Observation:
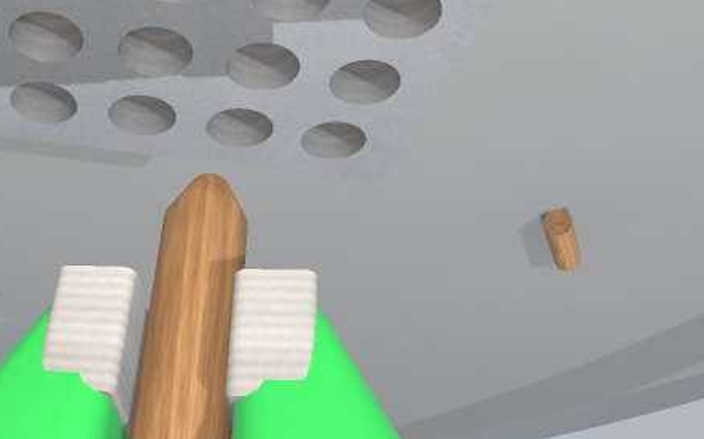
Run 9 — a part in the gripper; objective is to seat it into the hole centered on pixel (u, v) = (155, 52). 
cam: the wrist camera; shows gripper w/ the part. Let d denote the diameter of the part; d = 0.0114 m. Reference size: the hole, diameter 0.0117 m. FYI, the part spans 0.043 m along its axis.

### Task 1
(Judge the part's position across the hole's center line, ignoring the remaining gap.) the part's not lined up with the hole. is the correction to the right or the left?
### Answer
to the left

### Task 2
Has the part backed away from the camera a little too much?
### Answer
Yes

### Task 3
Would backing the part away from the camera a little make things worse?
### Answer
Yes

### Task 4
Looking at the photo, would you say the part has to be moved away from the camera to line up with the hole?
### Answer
No

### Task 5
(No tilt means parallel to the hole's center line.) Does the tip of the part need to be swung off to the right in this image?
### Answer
No.

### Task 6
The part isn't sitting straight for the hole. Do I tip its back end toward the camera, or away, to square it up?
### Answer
Away

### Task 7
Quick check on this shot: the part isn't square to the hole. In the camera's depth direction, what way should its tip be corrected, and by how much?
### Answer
Toward the camera, 10°
